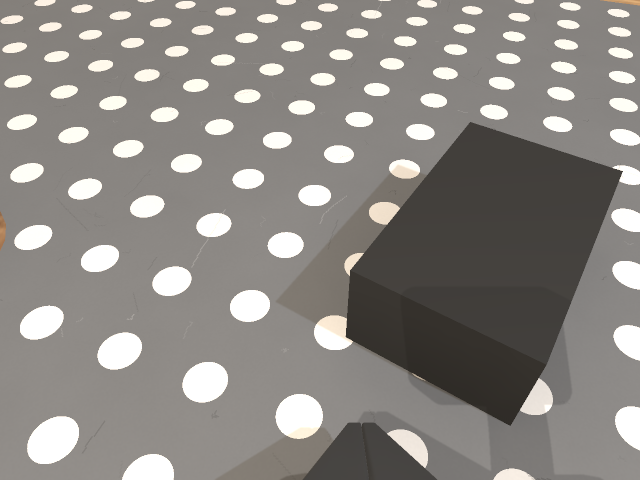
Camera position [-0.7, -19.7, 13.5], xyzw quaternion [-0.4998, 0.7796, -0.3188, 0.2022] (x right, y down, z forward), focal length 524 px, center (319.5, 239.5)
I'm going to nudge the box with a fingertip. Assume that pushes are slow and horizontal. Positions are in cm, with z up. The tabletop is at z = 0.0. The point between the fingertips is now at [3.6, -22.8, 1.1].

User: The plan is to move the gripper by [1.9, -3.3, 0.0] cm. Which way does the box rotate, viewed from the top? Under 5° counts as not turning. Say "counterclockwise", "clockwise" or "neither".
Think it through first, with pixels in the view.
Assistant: The push goes from [360, 447] to [435, 337].
In the view, it goes mostly up.
The center of mass is at [487, 252]. Projected to the push's height, it's at [484, 262].
The push's line passes through the center of mass.
Pushing up, through the center of mass, slides it with almost no turn.
Answer: neither

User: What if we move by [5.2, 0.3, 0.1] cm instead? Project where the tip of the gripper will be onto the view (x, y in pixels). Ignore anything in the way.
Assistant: [272, 293]

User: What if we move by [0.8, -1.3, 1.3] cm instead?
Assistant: [394, 370]

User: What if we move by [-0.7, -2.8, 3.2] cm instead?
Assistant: [506, 355]
